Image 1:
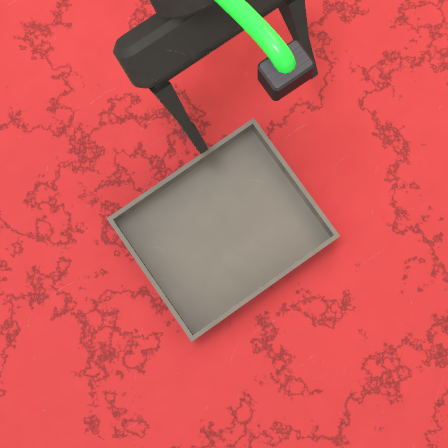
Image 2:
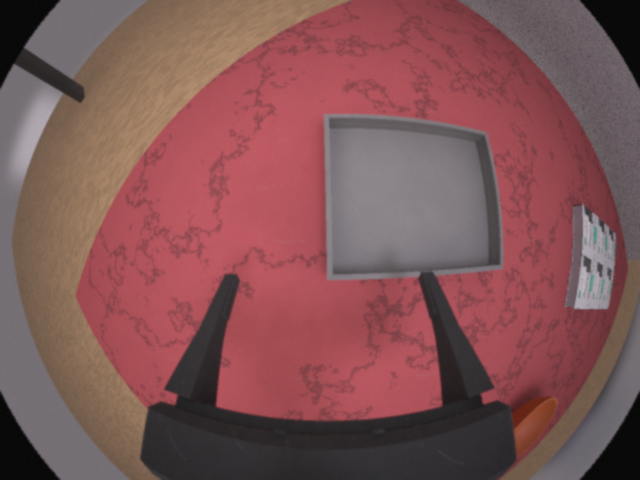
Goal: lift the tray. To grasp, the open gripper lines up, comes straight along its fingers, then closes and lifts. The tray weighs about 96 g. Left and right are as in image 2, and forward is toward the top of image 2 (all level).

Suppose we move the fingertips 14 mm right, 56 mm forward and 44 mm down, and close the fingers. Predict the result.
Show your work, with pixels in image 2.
Open fingertips: [278, 199] and [412, 198]
Their height above the table: 11 mm
Way in: clear.
The fingers overlap it by 17 mm from their tips.
Width at the pads: 3 mm
Once gripped, the pads press on it head-on.
Weight: about 96 g
Center of mass: [420, 194]
The pads can hold that.
Answer: It's held firmly, and lifts cleanly.

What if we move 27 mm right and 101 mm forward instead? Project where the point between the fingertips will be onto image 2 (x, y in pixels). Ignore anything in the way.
[369, 117]

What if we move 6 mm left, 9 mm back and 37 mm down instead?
[320, 283]
